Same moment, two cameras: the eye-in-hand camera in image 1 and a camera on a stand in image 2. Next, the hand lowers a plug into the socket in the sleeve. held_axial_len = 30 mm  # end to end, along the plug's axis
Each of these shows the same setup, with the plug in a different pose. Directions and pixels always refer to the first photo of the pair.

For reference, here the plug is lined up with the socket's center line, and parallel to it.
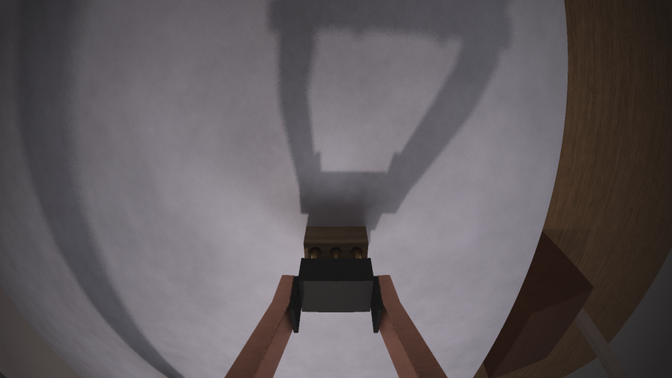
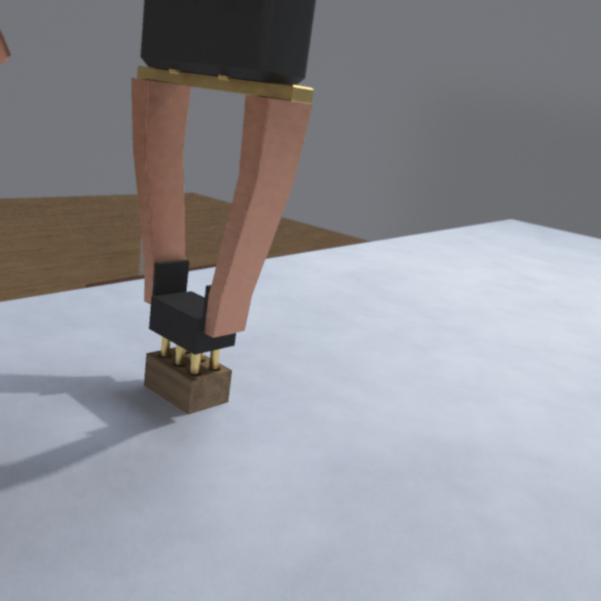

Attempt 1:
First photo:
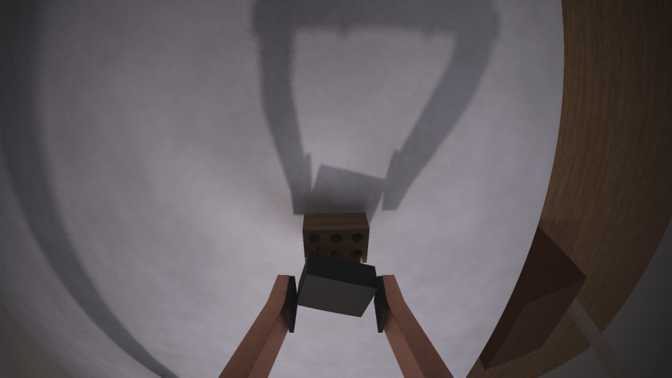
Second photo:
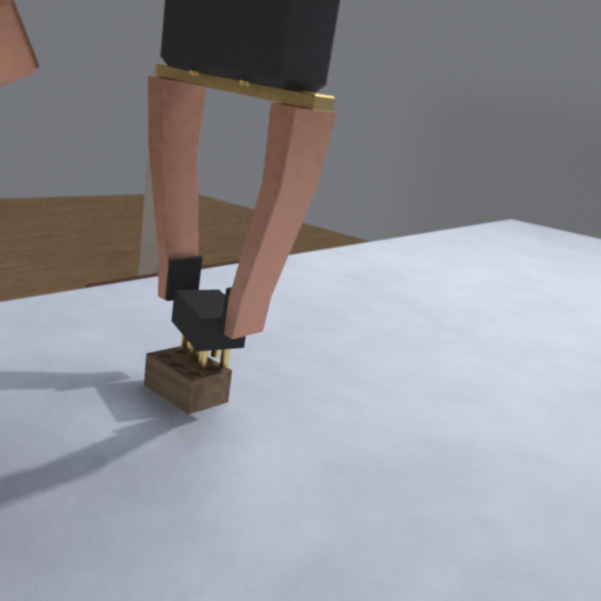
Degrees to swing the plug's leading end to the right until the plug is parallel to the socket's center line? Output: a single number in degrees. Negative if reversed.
-2

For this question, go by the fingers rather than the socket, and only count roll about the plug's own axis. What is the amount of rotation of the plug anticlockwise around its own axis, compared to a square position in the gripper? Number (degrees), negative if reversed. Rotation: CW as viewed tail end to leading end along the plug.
-17

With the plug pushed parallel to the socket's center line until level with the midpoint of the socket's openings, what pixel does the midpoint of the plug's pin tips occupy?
[335, 259]
